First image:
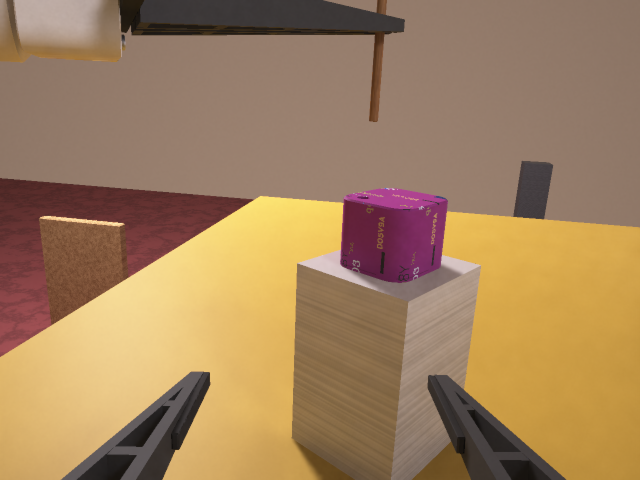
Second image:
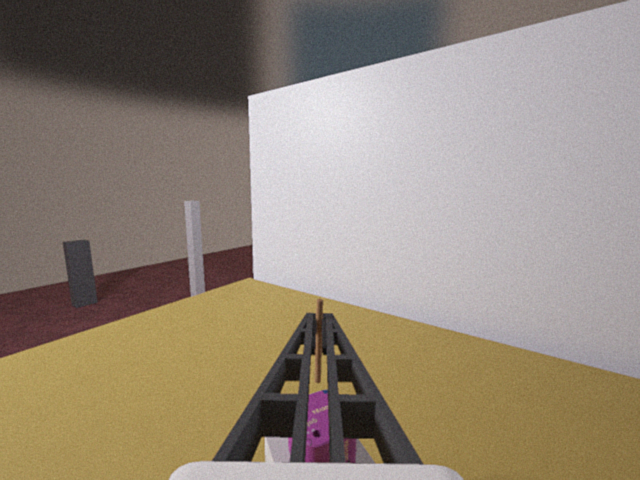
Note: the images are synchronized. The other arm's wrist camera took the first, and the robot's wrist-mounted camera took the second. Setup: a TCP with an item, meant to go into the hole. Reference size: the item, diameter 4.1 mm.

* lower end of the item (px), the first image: (373, 121)
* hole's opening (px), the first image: (363, 197)
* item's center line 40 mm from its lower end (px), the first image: (380, 24)
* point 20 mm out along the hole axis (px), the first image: (366, 154)
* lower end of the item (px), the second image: (317, 381)
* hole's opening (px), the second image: (317, 433)
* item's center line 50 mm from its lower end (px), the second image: (319, 304)
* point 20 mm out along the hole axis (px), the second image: (317, 405)
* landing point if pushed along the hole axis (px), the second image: (317, 430)
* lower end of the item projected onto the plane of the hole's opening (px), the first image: (368, 197)
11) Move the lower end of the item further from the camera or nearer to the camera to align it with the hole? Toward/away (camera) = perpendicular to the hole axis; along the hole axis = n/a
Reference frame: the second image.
nearer
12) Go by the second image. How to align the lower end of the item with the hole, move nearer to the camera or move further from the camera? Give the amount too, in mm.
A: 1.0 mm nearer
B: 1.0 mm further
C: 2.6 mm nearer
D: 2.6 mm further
C
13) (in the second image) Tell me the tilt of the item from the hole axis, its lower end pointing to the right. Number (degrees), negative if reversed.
-1
